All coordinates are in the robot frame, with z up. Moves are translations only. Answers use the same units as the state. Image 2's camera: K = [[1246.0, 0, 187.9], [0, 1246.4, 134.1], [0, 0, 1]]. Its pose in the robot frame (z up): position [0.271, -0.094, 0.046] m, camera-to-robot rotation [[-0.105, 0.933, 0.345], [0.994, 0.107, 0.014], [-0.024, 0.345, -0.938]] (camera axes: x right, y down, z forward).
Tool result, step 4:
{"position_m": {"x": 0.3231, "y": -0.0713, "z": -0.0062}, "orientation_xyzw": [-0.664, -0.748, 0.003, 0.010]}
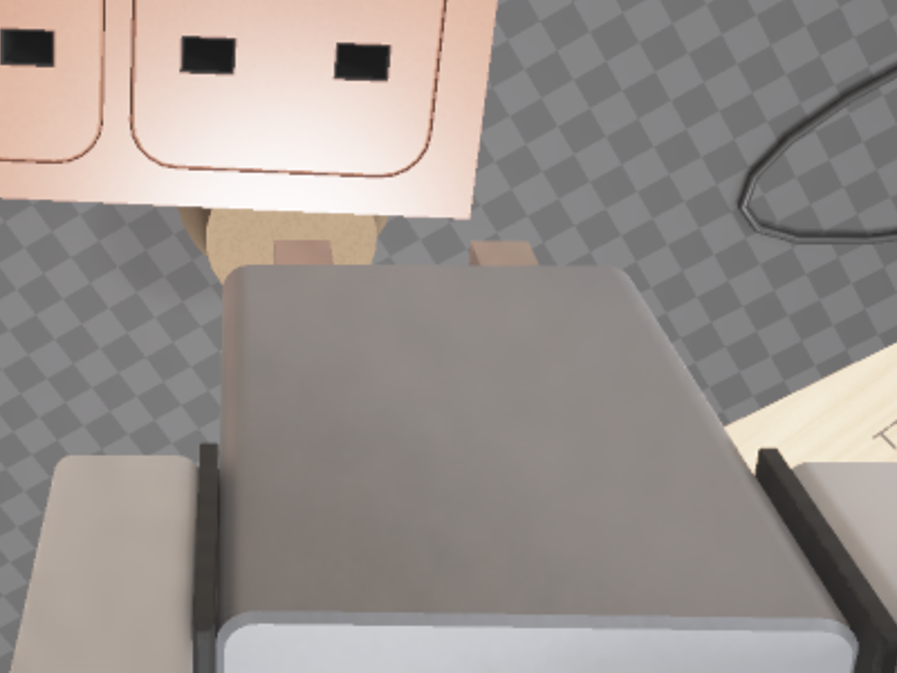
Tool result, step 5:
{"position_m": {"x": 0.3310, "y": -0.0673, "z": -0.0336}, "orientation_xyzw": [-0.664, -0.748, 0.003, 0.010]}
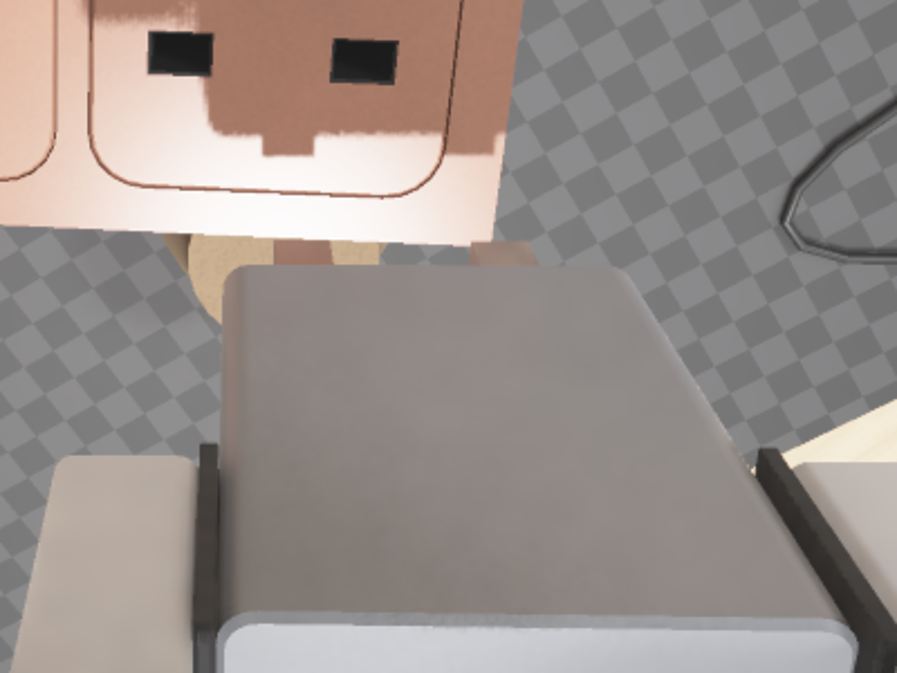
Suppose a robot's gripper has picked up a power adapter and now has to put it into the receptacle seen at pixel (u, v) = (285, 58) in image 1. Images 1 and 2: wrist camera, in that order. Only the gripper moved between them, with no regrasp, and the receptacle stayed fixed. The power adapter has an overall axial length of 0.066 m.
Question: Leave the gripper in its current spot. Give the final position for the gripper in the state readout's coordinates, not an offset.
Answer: {"x": 0.3310, "y": -0.0673, "z": -0.0336}
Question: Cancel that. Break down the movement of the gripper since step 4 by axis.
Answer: {"x": 0.0079, "y": 0.0040, "z": -0.0274}
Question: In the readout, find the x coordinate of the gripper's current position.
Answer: 0.3310 m
